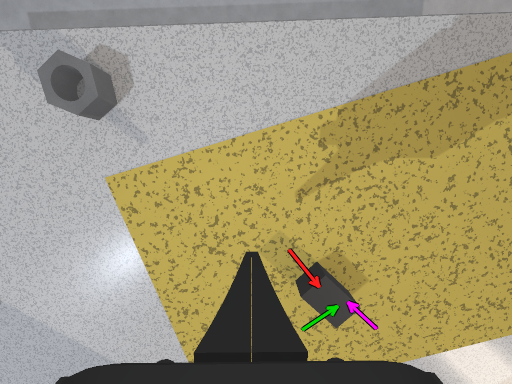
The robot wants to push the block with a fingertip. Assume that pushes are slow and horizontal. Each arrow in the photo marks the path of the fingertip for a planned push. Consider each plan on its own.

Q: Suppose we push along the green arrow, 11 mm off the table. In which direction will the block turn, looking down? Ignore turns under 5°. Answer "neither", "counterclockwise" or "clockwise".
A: counterclockwise

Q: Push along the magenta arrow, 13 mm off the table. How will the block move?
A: It slides, and turns counterclockwise by about 5° (seen from above).

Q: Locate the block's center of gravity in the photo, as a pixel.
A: (326, 293)
